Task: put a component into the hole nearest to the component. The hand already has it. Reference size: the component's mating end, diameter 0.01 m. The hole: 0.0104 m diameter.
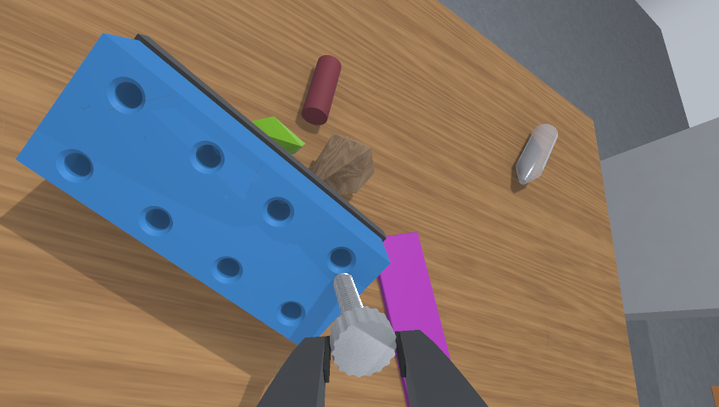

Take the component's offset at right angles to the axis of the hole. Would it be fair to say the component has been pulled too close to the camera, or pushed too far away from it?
pushed

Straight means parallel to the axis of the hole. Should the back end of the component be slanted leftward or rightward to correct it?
It should be slanted leftward.

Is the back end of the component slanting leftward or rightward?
It slants rightward.

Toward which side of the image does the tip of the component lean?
Left
